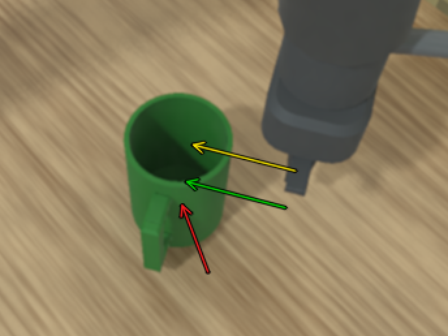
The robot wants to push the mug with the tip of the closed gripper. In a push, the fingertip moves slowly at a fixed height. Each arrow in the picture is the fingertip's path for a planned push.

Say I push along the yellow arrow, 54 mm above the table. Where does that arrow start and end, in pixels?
From (295, 170) to (193, 144)

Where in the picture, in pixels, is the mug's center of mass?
(175, 185)

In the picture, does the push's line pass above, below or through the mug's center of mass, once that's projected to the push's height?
Above it

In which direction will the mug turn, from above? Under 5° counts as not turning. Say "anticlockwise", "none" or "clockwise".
anticlockwise
